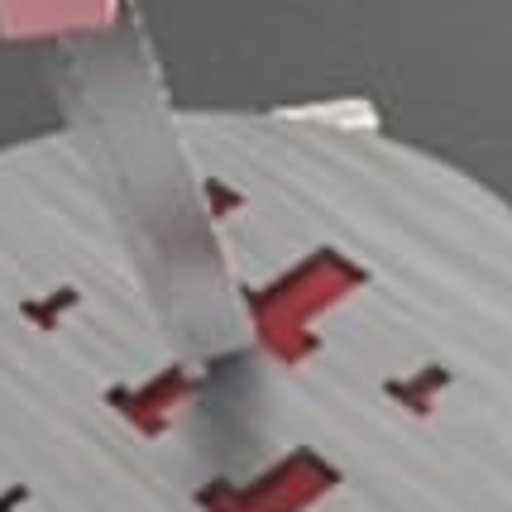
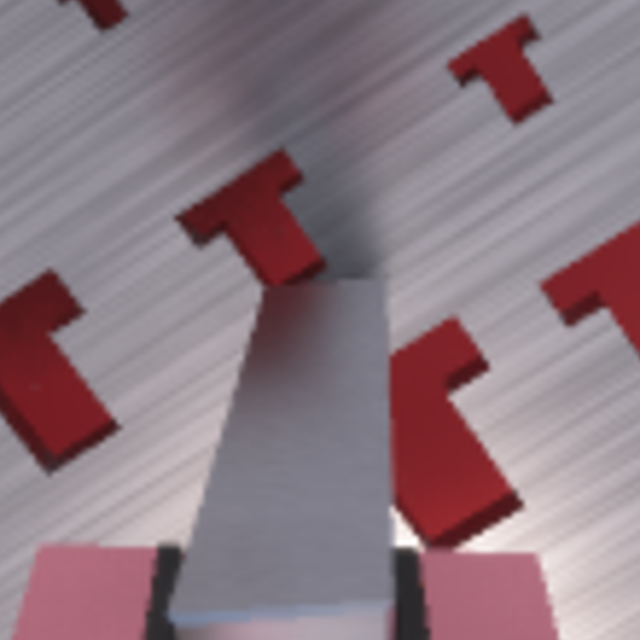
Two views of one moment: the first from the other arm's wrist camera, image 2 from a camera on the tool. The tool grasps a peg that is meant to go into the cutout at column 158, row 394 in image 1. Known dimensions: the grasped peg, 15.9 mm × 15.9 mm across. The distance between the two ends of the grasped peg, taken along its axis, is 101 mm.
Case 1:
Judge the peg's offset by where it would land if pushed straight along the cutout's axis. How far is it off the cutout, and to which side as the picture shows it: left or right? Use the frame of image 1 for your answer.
14.7 mm to the right

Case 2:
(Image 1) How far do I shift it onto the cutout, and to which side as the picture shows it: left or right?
14.7 mm to the left

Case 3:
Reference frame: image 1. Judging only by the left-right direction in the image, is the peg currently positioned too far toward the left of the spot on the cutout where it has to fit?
No

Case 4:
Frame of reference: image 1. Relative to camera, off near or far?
Far

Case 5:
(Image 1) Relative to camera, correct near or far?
Near

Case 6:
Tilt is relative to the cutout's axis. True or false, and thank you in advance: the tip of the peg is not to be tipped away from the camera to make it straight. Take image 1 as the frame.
True

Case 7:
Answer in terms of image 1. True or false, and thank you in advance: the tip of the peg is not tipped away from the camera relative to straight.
False

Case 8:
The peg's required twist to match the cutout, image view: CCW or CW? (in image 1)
CCW

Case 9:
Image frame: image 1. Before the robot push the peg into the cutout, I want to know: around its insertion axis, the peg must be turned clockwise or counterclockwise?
Counterclockwise

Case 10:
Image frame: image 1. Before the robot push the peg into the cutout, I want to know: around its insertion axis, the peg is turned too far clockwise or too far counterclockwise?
Too far clockwise

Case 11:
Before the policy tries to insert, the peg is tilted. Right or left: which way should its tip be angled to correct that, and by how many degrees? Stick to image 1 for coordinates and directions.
Left, 7 degrees
